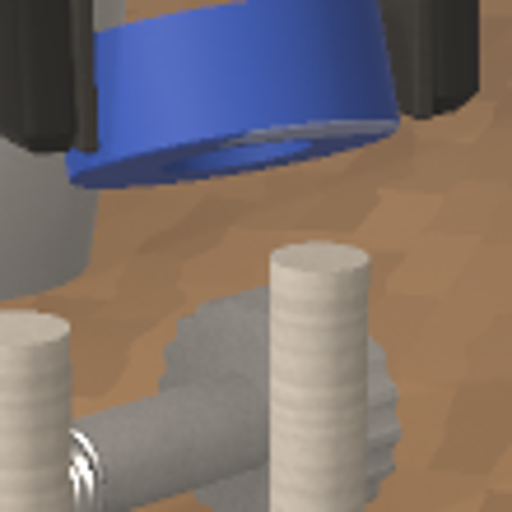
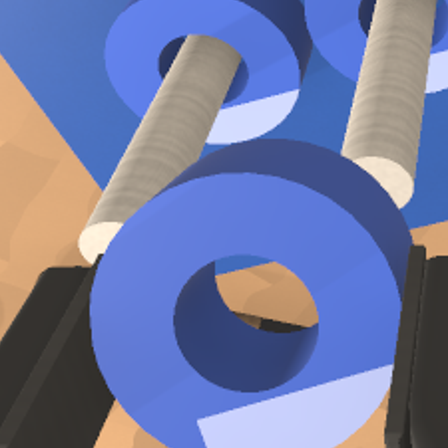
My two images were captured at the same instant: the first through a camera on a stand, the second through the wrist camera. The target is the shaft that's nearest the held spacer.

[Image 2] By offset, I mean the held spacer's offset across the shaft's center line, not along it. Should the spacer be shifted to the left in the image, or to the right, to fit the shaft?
It should be shifted to the right.
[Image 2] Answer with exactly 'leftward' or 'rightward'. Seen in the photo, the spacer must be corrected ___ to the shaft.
rightward
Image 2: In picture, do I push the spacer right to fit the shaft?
Yes
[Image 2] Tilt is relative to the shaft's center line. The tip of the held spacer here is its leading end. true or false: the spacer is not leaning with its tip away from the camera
false
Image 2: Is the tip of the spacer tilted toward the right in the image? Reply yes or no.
yes
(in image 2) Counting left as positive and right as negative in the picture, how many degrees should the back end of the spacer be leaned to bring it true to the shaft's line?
-8°
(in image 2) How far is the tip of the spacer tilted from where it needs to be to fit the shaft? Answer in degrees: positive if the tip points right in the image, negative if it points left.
+8°
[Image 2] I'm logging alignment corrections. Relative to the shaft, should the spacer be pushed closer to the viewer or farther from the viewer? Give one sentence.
It should be pushed closer to the viewer.
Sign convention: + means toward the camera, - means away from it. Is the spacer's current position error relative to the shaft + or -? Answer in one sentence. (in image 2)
The error is -.
